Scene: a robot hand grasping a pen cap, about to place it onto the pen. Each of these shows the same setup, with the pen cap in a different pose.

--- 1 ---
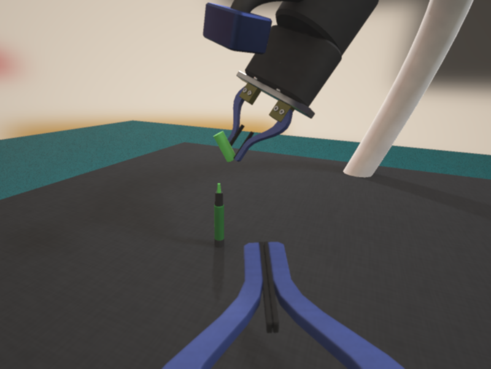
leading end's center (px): [232, 159]

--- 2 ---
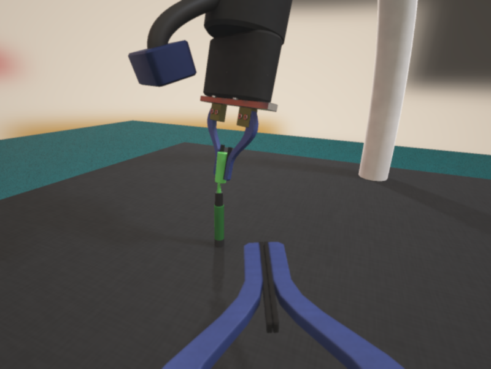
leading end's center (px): [220, 182]

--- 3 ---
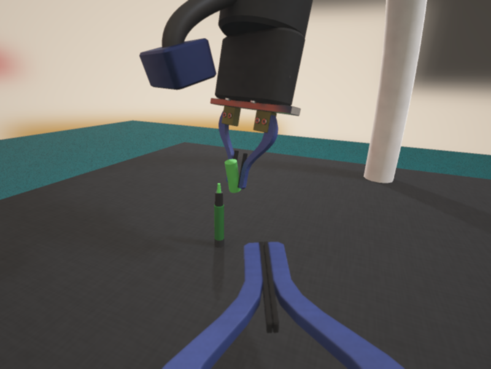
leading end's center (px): [235, 189]

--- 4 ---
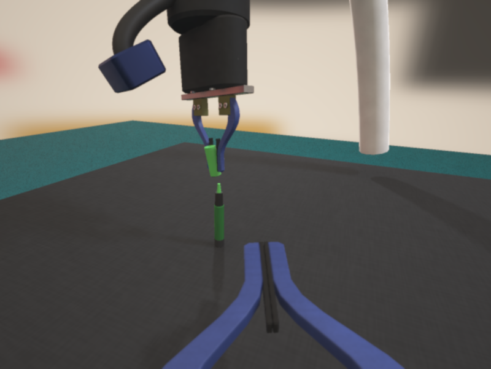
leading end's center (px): [215, 174]

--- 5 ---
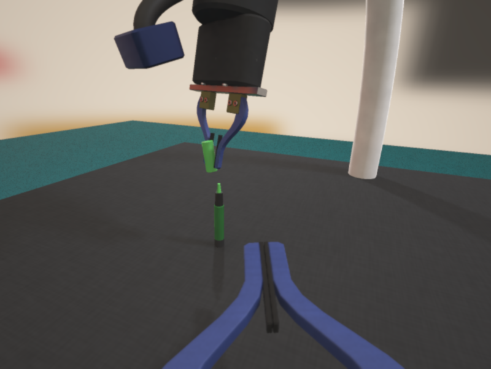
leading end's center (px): [212, 170]

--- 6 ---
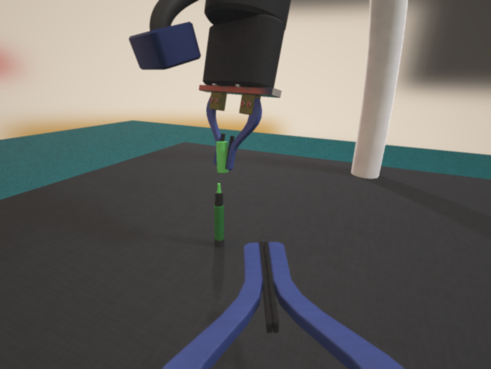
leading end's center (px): [222, 172]

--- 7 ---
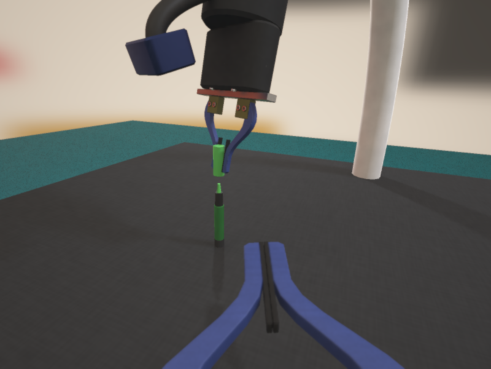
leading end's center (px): [218, 174]

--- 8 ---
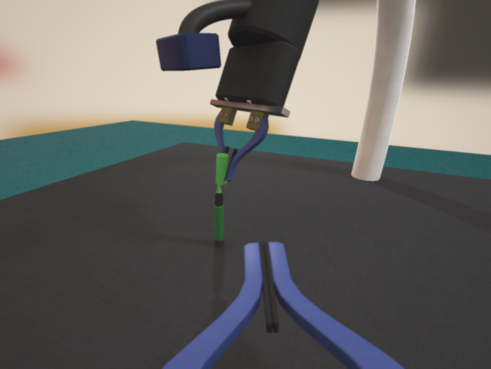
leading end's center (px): [221, 182]
